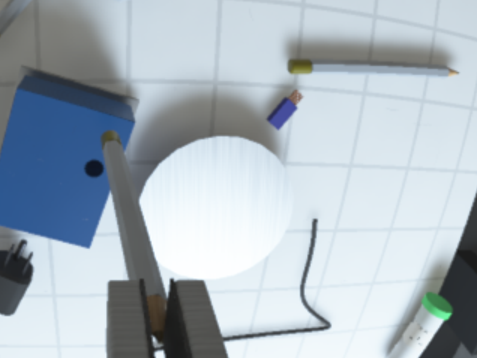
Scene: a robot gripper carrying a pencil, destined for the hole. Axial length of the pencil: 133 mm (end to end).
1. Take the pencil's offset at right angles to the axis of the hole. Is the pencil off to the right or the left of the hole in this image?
The right
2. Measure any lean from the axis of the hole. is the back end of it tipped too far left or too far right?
right
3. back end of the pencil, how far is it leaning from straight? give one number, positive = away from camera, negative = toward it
+2°
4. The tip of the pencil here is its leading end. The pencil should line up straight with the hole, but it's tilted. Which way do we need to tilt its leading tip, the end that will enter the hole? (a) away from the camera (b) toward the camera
a
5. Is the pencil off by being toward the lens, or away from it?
Toward the lens, 22 mm.
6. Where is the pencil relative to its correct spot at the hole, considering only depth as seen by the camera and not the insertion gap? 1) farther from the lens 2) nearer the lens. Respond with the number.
2
